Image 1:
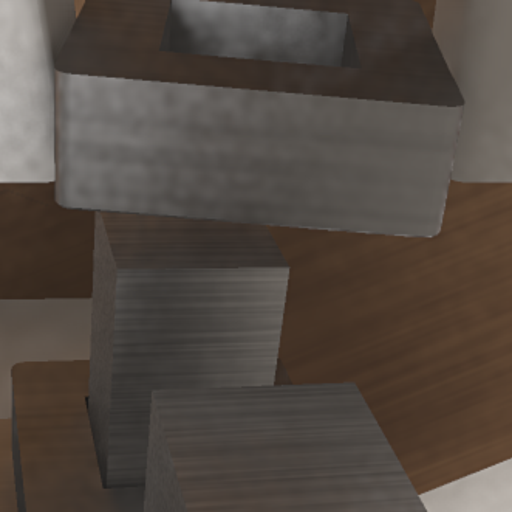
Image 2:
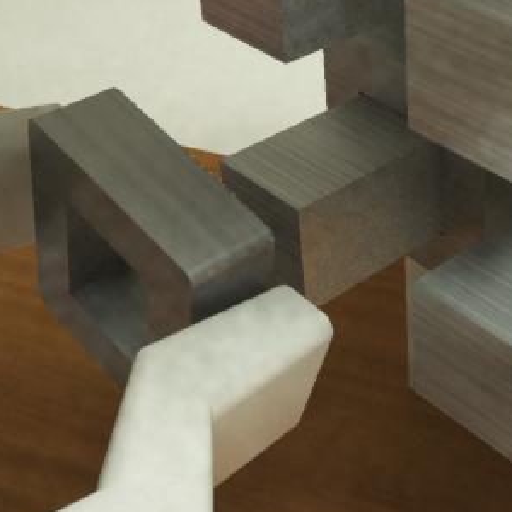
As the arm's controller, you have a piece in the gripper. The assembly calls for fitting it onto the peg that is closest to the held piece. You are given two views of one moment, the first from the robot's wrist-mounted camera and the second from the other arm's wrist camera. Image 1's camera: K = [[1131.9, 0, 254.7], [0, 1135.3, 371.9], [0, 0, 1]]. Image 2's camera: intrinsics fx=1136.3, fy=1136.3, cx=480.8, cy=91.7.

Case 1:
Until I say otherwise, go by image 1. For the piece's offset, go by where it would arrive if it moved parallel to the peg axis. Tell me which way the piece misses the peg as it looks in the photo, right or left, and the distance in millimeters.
Right, 5.0 millimeters
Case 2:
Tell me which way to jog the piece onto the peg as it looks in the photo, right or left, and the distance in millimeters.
Left, 5.0 millimeters
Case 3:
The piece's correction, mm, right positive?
-5.0 mm
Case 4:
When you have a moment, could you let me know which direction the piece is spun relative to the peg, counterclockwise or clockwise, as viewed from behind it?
Clockwise
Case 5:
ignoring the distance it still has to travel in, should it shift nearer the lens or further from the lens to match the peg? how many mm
nearer the lens, 1.5 mm
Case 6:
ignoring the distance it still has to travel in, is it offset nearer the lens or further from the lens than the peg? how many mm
further from the lens, 1.5 mm
